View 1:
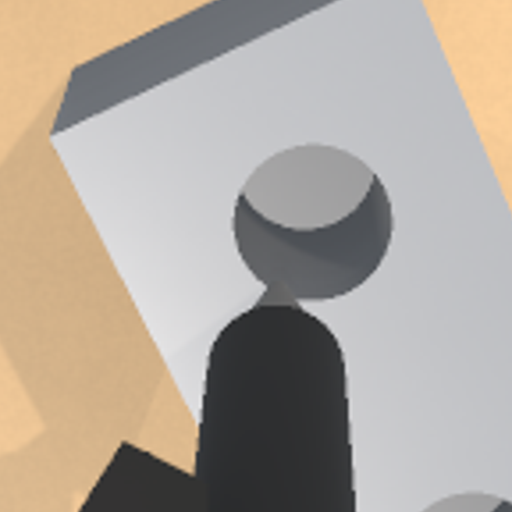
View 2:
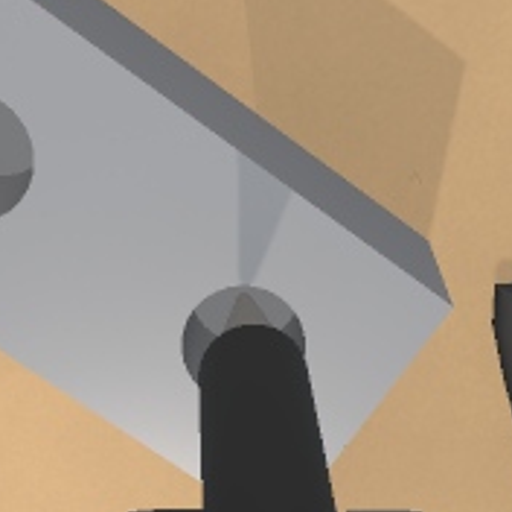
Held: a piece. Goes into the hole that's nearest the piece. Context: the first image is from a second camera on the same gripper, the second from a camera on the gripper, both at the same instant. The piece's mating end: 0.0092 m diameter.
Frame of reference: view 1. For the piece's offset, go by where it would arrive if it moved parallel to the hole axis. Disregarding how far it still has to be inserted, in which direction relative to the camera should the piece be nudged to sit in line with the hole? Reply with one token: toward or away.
toward
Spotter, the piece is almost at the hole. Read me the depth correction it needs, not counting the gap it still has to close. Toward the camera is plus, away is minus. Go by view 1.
+5.2 mm
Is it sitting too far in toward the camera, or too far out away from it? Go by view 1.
Too far out away from it
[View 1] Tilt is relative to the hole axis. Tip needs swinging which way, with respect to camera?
Toward the camera.
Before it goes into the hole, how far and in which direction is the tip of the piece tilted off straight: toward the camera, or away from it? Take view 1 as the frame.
2.2° away from the camera
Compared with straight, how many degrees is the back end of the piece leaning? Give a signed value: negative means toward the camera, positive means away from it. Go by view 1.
-2.2°
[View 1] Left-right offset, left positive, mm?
3.8 mm
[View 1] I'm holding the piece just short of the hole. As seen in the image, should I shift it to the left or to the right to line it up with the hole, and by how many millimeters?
To the right, 3.8 mm
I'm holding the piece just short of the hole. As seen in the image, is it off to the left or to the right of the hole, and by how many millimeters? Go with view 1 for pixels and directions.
To the left, 3.8 mm
